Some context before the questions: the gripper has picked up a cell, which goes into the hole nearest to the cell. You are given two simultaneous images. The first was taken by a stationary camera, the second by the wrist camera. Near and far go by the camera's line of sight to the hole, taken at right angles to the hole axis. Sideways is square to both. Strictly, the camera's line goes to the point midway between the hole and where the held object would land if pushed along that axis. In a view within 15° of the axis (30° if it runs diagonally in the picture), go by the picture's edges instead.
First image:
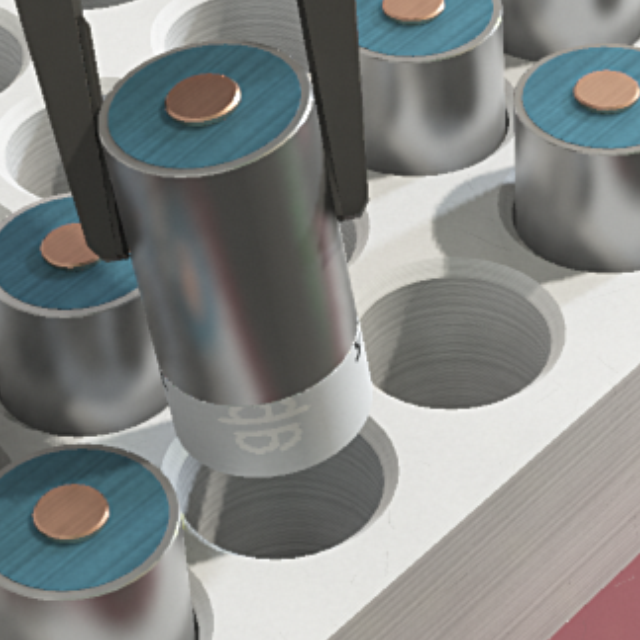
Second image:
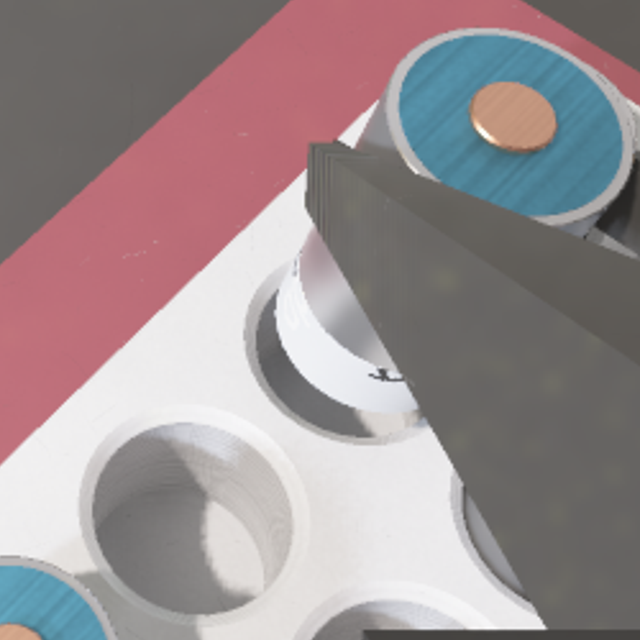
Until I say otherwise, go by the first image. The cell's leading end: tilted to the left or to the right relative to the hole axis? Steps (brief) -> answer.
Leading end at [272, 405]
50 mm back along its center line: [203, 104]
If it were straight, that would be at [244, 96]
The difference has a component of 41.5 px to the left
At about 8.41 px/mm, that's 41.5 / 8.41 = 4.9 mm
Its rear end leans asin(4.9 / 50) = 6° that way, so its leading end points to the right
=> Right
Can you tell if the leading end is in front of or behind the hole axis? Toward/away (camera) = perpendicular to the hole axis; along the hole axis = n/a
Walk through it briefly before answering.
The first image: leading end at [272, 405], hole at [279, 472]
The second image: leading end at [370, 325], hole at [354, 343]
Let g be the gap along the axis, d the offset away from the first image's camera, and s the offset to the right in the first image
s ≈ 0.0 mm
In the first image it looks 8.5 mm out along the axis: 0.72 g + 0.7 d = 8.5
In the second image it looks 3.1 mm out along the axis: 0.46 g - 0.77 d - 0.43 s = 3.1
Solving: g = 9.9 mm, d = 1.9 mm
=> Behind
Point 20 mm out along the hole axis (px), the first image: [268, 357]
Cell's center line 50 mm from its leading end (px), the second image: [510, 121]
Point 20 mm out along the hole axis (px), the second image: [383, 279]
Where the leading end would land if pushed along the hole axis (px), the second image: [356, 355]
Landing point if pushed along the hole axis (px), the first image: [277, 461]
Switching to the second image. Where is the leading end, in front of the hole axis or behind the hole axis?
In front
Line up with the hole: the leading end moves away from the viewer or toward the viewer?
Away
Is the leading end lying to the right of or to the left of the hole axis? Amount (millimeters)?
Right, 1.0 mm
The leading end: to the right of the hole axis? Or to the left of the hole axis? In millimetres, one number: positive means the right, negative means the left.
+1.0
